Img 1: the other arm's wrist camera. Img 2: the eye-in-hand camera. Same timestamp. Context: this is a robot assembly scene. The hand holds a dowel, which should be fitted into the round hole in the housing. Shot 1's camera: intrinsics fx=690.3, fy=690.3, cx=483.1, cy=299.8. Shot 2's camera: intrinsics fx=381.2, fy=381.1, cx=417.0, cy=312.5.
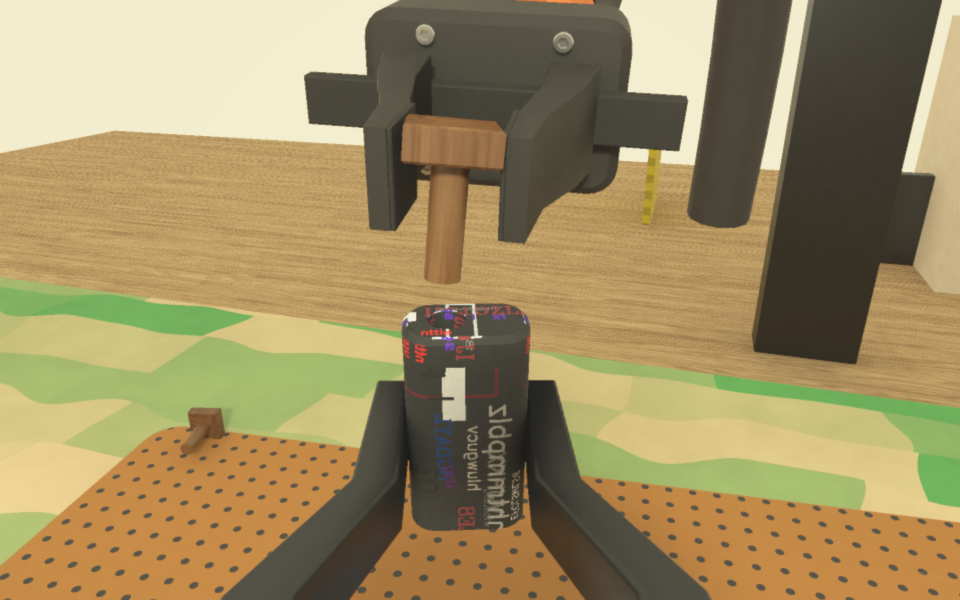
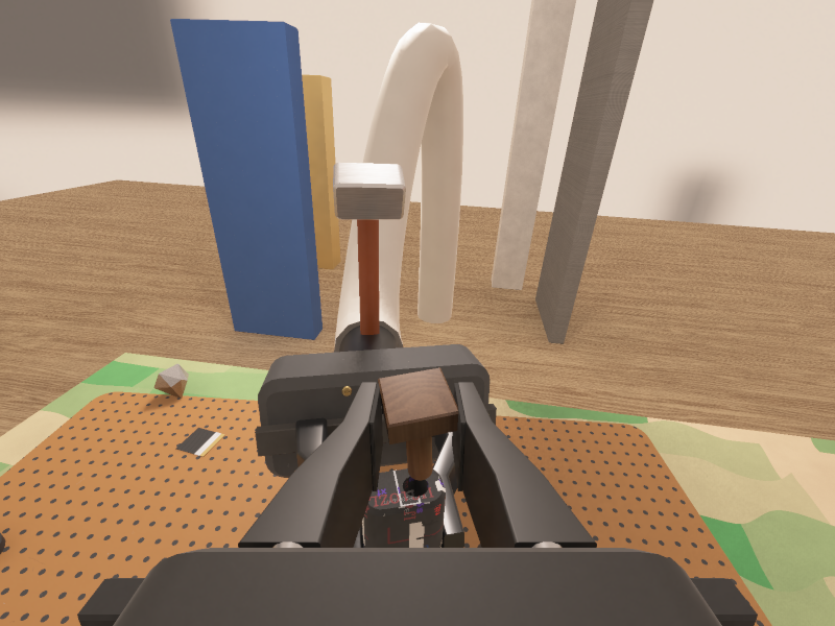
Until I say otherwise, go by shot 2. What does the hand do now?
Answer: Tilt the dowel's rear end 3° right and 8° away from the camera, pivoting on its tip. Shift the dowel 1.2 mm left and 1.5 mm away from the camera. Then slide it straight in.
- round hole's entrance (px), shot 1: x=447, y=319
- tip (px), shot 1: x=442, y=278
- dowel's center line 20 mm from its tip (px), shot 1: x=449, y=179
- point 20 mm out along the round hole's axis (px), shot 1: x=445, y=227
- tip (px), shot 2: x=420, y=469
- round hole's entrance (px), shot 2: x=415, y=485
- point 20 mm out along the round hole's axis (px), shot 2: x=417, y=435
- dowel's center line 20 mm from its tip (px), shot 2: x=417, y=422
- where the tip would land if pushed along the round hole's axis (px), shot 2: x=419, y=489
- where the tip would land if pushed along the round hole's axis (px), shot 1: x=443, y=315
